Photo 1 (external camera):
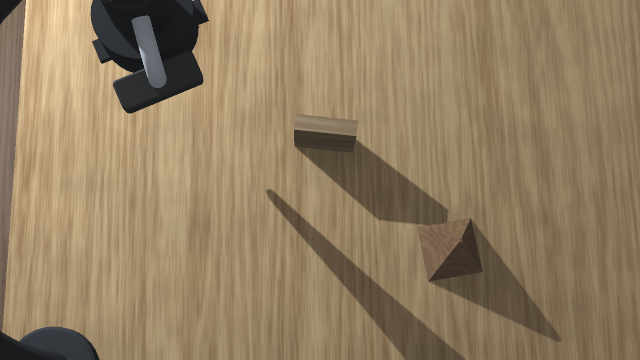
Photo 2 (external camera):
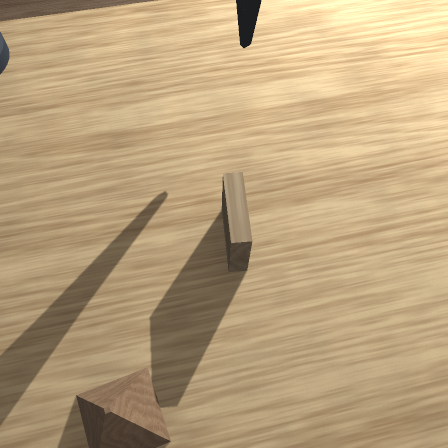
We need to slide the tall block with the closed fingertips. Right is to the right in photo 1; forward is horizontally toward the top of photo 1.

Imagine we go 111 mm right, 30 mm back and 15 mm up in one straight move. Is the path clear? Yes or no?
Yes
